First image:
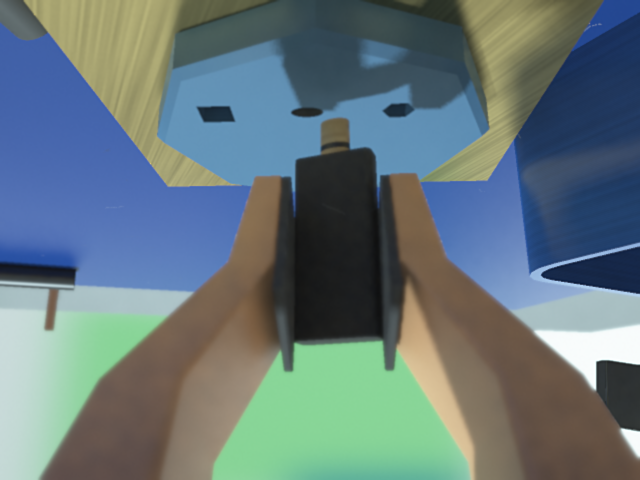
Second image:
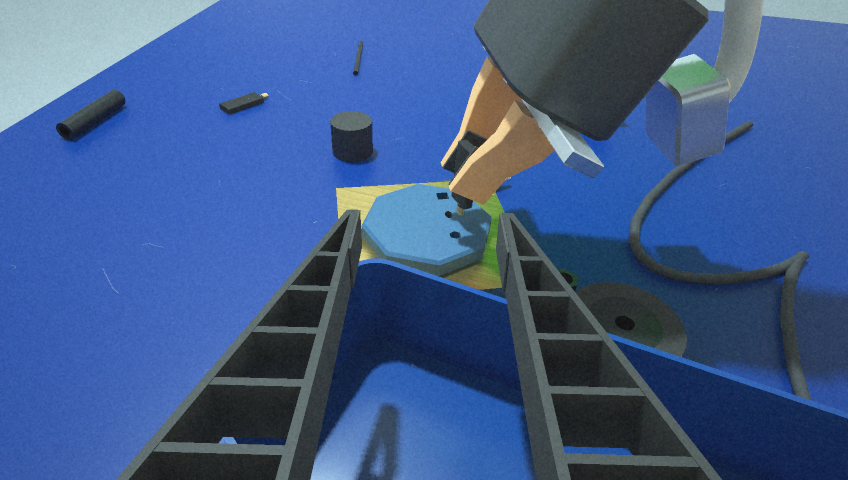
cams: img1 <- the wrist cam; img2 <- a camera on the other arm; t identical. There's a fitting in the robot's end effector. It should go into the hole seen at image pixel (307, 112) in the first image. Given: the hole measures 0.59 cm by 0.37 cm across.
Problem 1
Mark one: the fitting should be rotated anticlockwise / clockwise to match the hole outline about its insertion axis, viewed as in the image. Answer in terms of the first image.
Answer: clockwise
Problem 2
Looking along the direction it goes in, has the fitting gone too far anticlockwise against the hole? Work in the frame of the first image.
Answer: Yes
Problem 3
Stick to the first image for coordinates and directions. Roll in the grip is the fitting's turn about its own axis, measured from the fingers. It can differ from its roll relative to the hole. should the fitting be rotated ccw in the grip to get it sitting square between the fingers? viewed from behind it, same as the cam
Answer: no
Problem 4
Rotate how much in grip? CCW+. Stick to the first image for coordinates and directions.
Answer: -18.6°
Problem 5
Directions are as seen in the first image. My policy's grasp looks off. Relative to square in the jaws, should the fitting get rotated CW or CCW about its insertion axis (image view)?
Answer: CW
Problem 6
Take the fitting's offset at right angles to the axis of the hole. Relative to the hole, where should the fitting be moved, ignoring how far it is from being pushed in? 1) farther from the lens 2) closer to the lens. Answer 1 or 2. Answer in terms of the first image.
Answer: 1
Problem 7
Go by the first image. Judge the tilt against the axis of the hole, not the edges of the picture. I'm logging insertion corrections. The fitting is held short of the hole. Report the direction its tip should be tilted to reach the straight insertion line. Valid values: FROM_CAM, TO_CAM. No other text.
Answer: TO_CAM
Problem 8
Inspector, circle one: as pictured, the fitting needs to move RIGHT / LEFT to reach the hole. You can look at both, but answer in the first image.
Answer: Left
